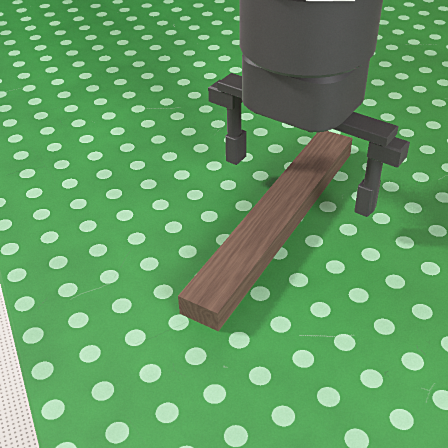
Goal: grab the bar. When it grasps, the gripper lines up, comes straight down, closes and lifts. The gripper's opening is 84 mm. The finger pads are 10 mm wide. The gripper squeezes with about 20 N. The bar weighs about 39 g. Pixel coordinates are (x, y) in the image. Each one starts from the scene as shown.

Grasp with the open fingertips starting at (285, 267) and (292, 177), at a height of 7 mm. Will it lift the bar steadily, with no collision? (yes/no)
no

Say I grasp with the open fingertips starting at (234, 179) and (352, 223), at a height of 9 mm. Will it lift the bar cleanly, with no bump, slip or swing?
Yes

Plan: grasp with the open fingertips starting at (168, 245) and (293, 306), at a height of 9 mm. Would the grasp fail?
No.

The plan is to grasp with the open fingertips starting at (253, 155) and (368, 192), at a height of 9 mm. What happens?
It's held firmly, and lifts cleanly.

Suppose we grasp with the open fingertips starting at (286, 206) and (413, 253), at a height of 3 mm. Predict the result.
A finger hits the bar on the way in.

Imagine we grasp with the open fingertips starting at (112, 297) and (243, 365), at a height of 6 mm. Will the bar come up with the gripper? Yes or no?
No

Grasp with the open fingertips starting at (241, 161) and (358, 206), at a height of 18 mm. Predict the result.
The fingers miss it, and close on air.

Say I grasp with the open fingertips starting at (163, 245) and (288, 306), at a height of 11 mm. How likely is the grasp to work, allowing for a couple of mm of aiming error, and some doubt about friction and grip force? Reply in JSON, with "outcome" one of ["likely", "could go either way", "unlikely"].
{"outcome": "likely"}
